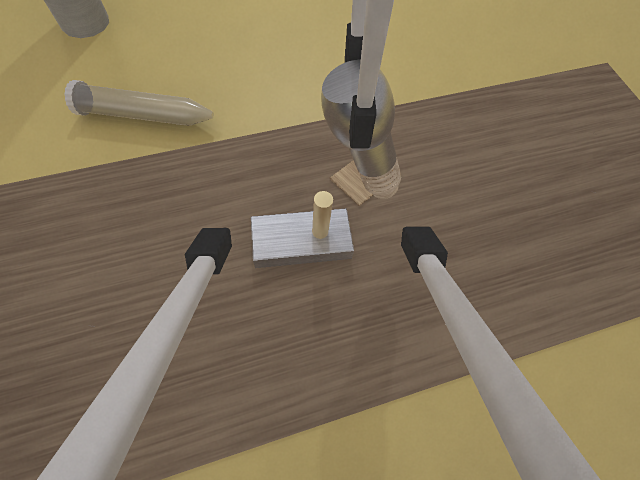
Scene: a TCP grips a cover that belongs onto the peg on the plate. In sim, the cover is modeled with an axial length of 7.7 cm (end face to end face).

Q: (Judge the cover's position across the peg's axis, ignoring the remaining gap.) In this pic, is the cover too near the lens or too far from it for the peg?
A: Too far
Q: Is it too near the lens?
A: No
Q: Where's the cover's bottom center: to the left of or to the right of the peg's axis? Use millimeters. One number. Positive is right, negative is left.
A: +32
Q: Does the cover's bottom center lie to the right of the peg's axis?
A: yes
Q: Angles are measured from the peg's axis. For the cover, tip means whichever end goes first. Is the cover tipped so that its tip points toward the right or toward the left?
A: Its tip points toward the right.
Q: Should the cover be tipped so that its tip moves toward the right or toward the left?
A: Its tip should move toward the left.
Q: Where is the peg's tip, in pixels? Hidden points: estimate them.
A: (323, 199)
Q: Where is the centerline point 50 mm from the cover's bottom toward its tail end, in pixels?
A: (364, 127)
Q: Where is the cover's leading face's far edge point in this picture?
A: (386, 176)
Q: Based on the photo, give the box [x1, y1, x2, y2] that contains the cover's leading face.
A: [371, 176, 398, 199]
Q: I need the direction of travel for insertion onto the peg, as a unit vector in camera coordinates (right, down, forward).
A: [-0.05, 0.42, 0.91]
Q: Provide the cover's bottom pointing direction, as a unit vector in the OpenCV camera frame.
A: [0.33, 0.44, 0.84]
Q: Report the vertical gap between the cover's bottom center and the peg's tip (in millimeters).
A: 3 mm
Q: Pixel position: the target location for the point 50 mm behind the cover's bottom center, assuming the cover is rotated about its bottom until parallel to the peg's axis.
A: (407, 126)
